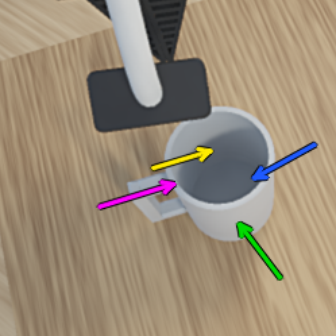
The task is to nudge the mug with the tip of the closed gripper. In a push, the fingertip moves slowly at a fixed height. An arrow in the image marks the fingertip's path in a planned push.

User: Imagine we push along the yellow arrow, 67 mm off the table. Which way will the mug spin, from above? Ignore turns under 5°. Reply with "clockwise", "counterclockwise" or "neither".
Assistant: clockwise
